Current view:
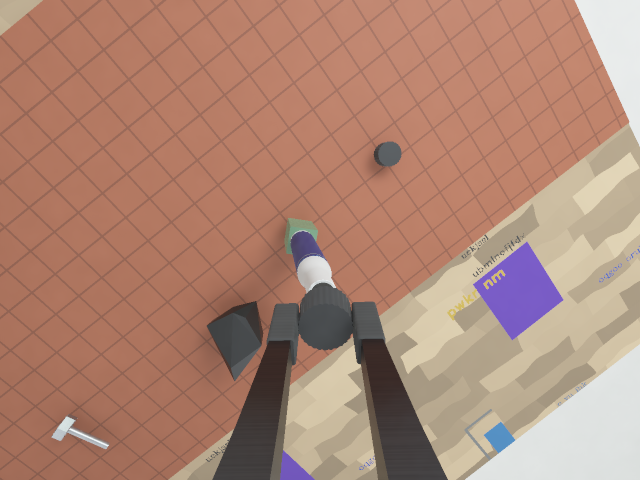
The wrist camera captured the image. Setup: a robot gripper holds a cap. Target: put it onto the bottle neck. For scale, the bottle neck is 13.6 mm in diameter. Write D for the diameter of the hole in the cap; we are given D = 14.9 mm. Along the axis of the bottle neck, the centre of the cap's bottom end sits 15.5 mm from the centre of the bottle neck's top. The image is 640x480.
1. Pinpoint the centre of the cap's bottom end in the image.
[325, 308]

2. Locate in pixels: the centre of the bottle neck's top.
[322, 294]

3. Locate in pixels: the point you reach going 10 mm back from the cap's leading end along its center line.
[325, 322]

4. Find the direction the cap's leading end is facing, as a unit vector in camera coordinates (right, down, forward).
[0.00, -0.36, 0.93]

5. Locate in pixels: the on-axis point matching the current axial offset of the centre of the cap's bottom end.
[327, 308]

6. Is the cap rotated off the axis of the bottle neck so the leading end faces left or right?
right

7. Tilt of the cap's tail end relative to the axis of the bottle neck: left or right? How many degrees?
10° left

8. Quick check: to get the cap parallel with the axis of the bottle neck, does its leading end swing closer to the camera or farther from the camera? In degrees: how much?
6° farther
